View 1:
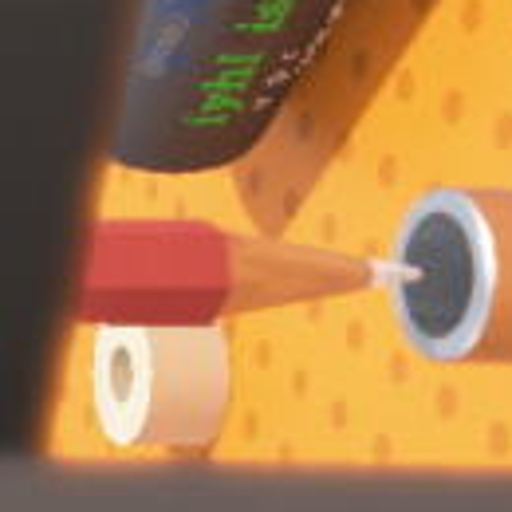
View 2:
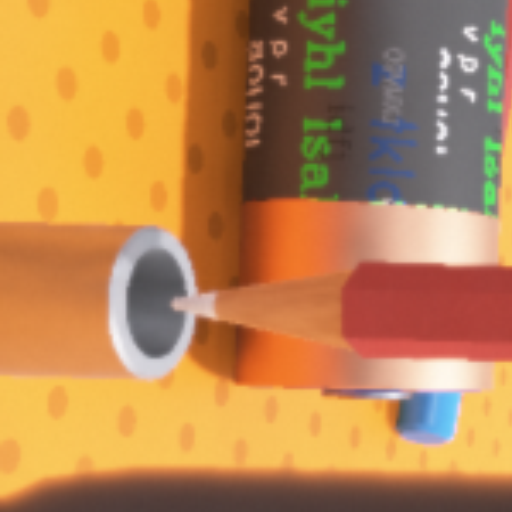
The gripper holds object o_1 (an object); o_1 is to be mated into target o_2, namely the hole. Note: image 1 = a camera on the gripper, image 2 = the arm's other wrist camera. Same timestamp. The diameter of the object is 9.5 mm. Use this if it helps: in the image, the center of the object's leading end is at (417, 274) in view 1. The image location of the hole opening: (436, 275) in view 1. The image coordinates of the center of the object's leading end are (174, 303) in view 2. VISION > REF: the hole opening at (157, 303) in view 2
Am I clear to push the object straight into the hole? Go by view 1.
Yes. It's lined up and straight, so slide it straight in.
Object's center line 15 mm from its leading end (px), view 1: (245, 272)
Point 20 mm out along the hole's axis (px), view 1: (205, 271)
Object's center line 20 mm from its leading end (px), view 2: (377, 310)
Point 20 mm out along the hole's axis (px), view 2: (361, 308)
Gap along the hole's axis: 1.7 mm
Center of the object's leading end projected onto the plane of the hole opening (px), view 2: (157, 303)
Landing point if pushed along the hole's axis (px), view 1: (436, 274)
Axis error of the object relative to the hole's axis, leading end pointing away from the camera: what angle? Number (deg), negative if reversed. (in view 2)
+1
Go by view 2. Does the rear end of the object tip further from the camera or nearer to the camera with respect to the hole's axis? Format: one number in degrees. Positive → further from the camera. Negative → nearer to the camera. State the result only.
-1
